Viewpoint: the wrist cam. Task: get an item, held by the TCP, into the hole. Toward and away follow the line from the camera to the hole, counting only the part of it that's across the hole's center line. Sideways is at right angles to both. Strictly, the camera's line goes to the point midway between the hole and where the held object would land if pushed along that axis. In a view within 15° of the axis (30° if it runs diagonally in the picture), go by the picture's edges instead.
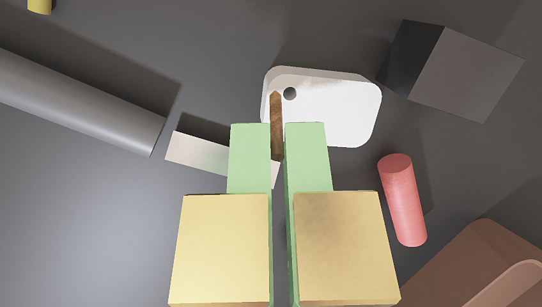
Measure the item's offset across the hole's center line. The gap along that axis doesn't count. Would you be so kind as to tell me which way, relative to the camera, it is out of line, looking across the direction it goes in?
Toward the camera

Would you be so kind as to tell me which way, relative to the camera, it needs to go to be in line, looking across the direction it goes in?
Away from the camera

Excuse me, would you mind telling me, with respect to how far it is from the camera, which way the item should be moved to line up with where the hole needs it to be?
Farther from the camera

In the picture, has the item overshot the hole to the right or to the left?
It has overshot to the left.

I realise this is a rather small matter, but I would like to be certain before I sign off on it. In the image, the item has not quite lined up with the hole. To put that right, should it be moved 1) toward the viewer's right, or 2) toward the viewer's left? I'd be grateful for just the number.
1

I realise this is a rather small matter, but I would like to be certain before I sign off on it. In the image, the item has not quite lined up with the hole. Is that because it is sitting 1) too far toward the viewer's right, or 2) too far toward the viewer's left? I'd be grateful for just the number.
2

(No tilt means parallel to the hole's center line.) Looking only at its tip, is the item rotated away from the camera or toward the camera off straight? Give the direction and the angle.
Toward the camera, 25°

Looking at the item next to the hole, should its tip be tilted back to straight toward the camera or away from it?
Its tip should be tilted back away from the camera.

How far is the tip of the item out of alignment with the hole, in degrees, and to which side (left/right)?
17 degrees, right

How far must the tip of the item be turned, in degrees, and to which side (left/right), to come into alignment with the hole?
17 degrees, left
